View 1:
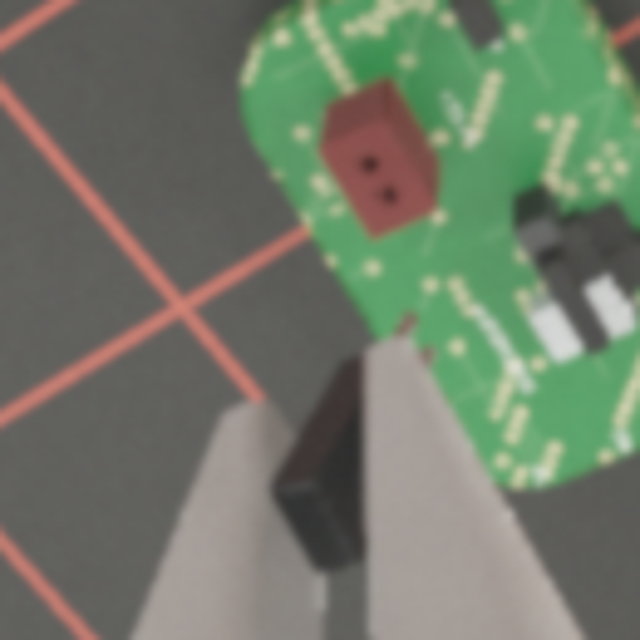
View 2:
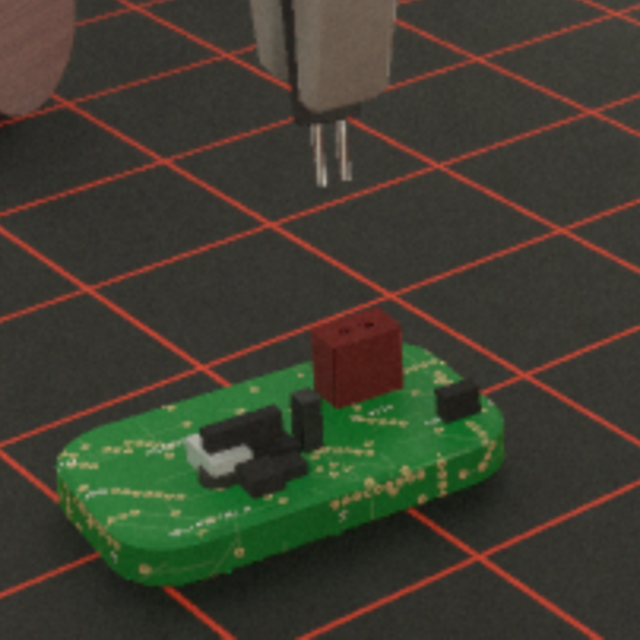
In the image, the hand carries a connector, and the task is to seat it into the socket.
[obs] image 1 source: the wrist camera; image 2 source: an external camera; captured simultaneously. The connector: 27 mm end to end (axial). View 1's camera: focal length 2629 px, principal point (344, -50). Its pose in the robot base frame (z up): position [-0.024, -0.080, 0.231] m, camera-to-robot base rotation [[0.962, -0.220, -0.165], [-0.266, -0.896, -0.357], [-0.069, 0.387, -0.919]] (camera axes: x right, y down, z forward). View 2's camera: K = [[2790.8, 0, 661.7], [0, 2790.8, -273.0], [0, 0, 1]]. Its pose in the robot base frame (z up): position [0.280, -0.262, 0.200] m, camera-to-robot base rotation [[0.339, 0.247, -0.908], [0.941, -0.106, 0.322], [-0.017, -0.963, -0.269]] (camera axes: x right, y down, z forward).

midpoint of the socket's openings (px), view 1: (377, 180)
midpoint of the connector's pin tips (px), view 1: (420, 335)
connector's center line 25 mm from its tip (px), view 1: (319, 516)
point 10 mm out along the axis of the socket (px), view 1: (371, 233)
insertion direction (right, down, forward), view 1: [0.07, -0.39, 0.92]
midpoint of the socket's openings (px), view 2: (355, 327)
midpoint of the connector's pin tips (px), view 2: (334, 182)
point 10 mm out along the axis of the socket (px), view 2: (352, 261)
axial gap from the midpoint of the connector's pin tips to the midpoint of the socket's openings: 24.3 mm
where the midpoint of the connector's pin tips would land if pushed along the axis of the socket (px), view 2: (342, 345)
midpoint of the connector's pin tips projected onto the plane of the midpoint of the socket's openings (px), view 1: (431, 198)
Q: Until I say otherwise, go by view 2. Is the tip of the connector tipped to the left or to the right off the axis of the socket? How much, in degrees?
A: right, 3°
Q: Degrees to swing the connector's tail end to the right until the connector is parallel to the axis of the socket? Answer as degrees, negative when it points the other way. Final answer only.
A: 3
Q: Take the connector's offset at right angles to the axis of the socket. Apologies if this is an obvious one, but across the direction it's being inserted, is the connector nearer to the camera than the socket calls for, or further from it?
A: nearer
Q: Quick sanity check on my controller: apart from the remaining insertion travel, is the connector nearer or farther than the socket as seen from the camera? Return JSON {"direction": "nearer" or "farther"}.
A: {"direction": "nearer"}
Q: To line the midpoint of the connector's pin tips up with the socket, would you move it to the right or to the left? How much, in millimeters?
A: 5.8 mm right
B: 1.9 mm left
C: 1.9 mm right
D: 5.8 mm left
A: C
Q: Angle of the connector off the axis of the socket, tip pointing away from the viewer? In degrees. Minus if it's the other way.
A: -15
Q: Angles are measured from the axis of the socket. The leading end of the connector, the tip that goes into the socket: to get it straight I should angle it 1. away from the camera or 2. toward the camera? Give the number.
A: 1
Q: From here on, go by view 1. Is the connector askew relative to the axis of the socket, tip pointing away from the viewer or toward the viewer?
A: toward
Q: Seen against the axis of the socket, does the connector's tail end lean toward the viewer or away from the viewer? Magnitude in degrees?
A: away, 5°
